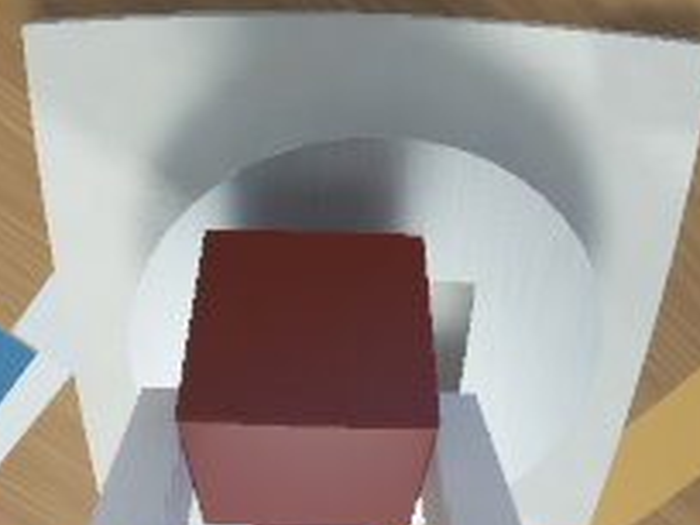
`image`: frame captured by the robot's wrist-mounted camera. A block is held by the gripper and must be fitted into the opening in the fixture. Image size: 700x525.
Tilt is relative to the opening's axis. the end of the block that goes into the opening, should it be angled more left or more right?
left

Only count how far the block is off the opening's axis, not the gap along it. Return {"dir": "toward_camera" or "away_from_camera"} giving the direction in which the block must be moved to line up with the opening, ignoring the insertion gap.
{"dir": "away_from_camera"}

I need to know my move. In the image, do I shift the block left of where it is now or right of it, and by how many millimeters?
Right of it, 14.5 mm

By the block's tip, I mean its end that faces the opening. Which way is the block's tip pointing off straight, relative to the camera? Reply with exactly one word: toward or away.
toward
